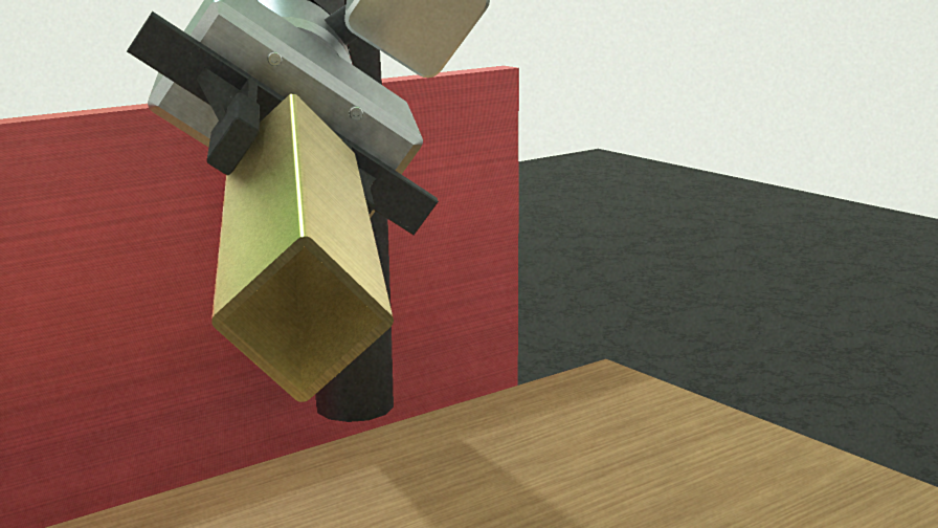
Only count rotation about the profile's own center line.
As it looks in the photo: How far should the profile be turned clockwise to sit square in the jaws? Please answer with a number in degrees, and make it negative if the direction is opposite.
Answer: -12
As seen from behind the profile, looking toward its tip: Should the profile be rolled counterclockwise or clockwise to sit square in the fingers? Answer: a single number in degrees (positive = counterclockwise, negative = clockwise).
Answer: -12
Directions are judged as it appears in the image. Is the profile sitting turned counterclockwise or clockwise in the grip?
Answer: Clockwise
